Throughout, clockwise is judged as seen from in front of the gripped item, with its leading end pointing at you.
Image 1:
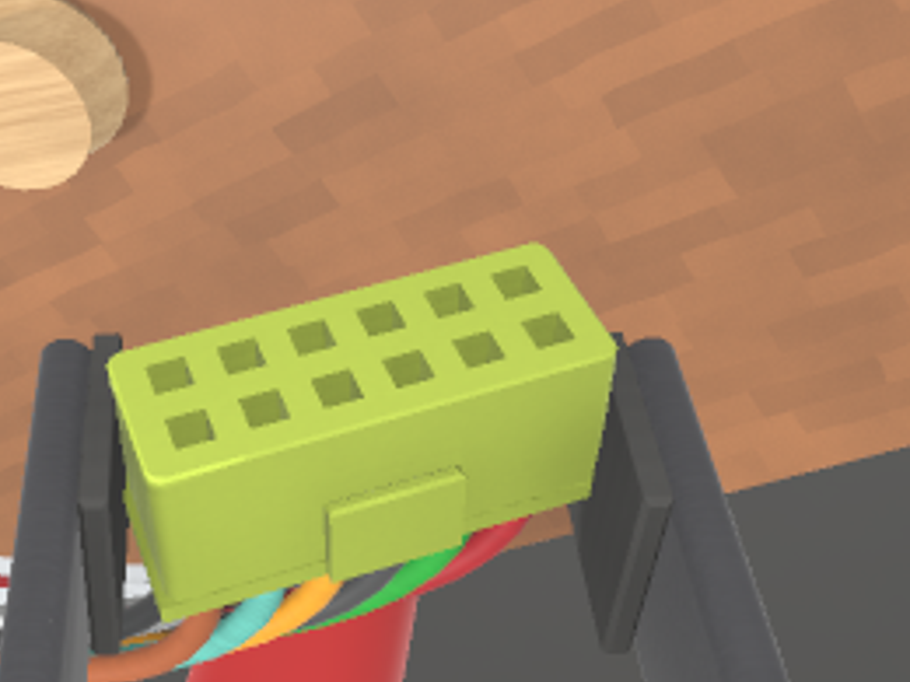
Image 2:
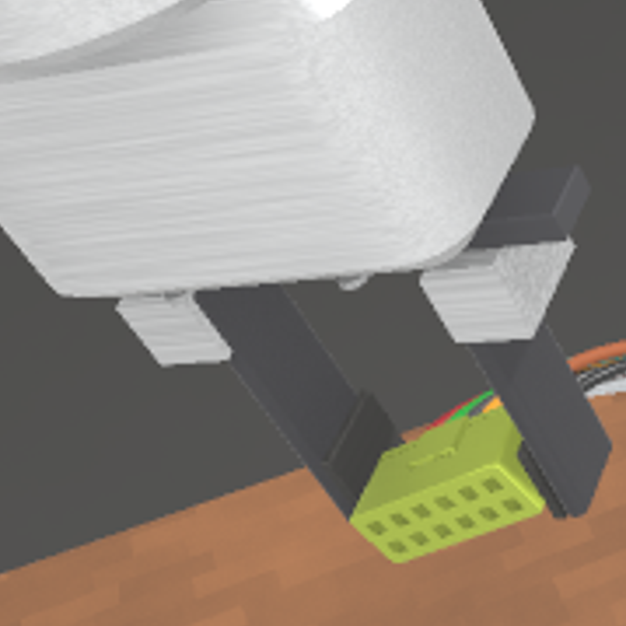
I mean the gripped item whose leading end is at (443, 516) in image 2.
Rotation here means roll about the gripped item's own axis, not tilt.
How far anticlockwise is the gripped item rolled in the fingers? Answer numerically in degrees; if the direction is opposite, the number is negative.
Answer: 16.8
